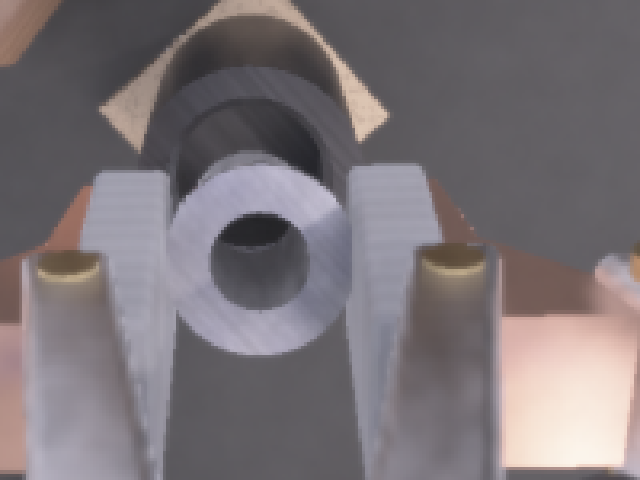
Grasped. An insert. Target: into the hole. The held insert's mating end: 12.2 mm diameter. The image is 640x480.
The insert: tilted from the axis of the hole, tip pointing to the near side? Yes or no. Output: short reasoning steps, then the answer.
Tip at (250, 211)
20 mm back along its center line: (257, 248)
If it were straight, that would be at (250, 274)
The difference has a component of 25.2 px to the near side
At about 10.68 px/mm, that's 25.2 / 10.68 = 2.4 mm
Its rear end leans asin(2.4 / 20) = 7° that way, so its tip points to the far side
Answer: No

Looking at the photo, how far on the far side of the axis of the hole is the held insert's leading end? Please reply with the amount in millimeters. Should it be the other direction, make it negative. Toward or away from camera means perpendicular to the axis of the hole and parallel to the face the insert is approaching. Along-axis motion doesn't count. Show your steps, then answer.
Tip at (250, 211), hole at (249, 179)
Gap along the axis ≈ 8.3 mm
Pushed straight in, it lands at (250, 189)
Its miss has a component of 9.7 px to the far side
Scale that way ≈ 9.04 px/mm
Offset = 9.7 / 9.04 = 1.1 mm
Answer: +1.1

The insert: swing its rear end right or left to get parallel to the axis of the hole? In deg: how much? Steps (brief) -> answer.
Tip at (250, 211)
20 mm back along its center line: (257, 248)
If it were straight, that would be at (250, 274)
The difference has a component of 7.0 px right
At about 11.25 px/mm, that's 7.0 / 11.25 = 0.6 mm
Its rear end leans asin(0.6 / 20) = 2° that way, so its tip points left
Answer: Left, 2°
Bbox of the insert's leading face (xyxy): [191, 151, 310, 269]
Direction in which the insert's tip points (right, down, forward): [0.01, -0.25, 0.97]
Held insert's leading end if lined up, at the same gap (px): (249, 200)
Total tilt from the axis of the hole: 7°
